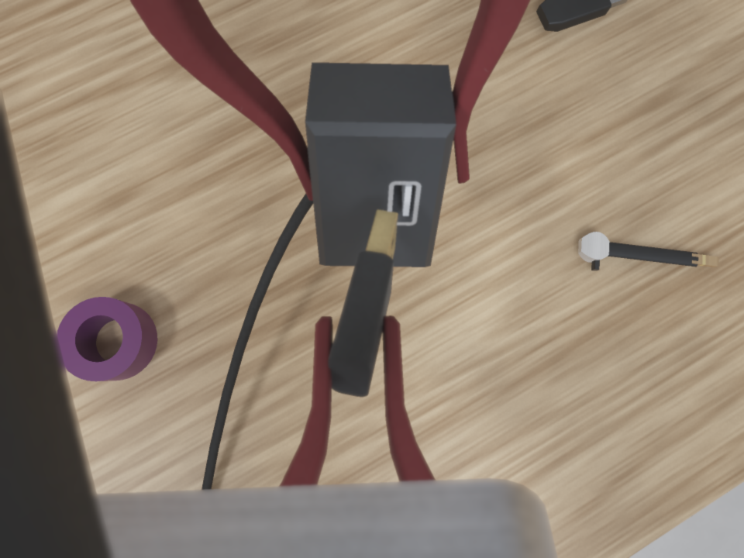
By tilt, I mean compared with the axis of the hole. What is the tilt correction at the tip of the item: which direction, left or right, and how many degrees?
Left, 11.2°
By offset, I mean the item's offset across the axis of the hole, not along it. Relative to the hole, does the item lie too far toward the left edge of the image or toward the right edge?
It lies too far toward the left edge.
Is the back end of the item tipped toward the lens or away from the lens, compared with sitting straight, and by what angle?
Toward the lens, 1.8°
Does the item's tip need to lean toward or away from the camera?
It needs to lean toward the camera.
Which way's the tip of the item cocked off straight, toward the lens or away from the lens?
Away
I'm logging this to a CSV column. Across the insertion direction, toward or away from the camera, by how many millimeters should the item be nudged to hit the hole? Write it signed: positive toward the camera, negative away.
-2
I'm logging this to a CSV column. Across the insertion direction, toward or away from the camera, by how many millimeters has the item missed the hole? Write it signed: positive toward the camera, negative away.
2
